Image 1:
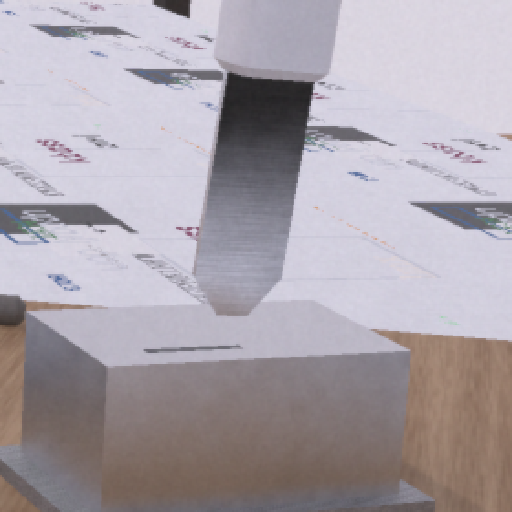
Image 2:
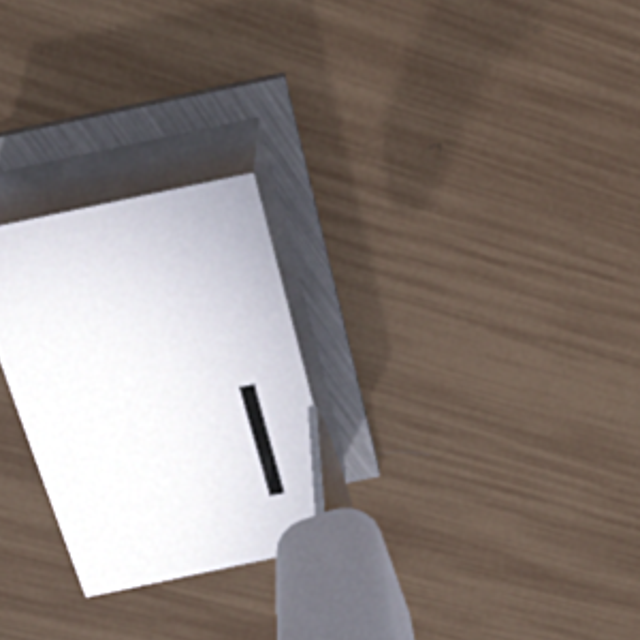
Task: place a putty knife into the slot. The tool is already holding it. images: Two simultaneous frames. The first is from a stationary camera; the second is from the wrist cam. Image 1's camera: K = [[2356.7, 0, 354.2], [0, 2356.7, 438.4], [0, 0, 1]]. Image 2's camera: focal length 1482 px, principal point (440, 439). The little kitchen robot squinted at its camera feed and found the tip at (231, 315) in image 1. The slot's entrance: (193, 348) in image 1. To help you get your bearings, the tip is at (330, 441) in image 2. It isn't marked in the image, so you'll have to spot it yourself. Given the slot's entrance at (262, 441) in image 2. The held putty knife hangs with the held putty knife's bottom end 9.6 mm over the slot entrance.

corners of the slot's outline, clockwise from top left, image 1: (142, 349), (238, 345), (243, 348), (147, 352)
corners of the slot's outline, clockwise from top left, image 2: (238, 386), (254, 383), (284, 493), (269, 496)
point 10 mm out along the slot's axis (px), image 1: (196, 300)
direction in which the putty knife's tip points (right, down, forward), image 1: [-0.17, 0.95, 0.27]

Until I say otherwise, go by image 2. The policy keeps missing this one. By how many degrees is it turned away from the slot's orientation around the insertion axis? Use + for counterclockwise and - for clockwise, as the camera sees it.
5°

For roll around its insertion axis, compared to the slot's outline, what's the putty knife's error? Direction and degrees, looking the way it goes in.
Counterclockwise 5°

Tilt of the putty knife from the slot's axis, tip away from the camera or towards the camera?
away
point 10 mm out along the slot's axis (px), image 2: (260, 470)
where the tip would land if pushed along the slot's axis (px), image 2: (329, 414)
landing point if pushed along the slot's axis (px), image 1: (228, 363)
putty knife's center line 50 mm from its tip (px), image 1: (271, 62)

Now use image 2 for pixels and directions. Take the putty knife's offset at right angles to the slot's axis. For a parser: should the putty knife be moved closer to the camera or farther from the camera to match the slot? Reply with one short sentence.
It should be moved farther from the camera.

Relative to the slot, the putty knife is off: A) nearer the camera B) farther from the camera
A

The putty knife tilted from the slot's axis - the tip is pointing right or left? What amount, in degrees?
left, 1 degree

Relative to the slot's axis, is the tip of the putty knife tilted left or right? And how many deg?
left, 1 degree
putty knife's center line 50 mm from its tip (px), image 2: (345, 590)
